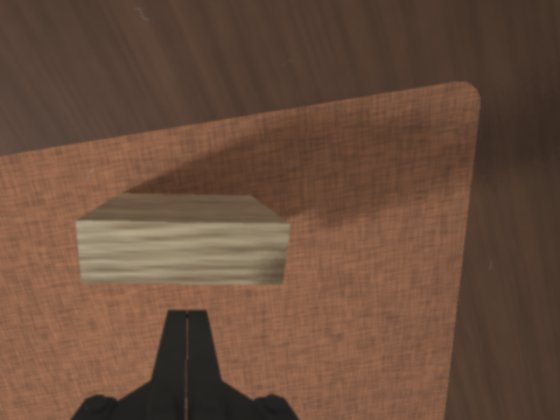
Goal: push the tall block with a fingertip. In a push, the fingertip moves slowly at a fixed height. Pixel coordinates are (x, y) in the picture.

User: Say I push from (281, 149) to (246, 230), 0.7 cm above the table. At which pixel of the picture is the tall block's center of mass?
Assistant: (185, 229)

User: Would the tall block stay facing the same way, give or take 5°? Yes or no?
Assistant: No
